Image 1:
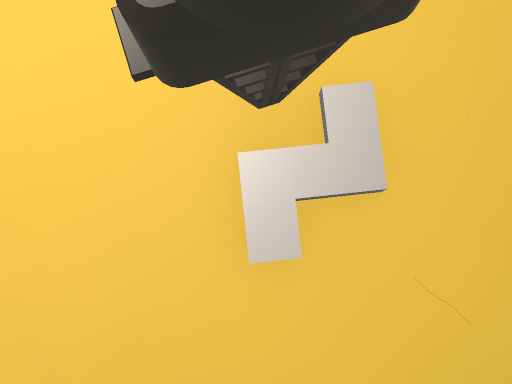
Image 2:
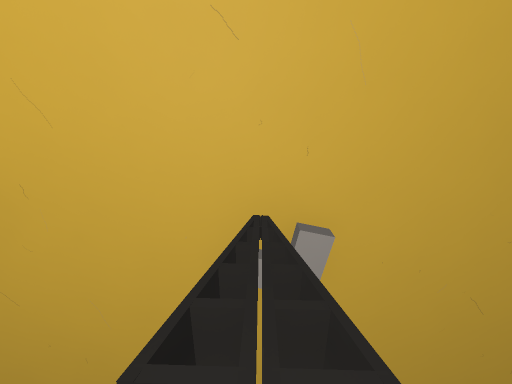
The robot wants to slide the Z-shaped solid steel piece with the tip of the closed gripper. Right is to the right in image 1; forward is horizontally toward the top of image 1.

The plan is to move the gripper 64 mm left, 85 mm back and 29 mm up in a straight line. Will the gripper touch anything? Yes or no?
No
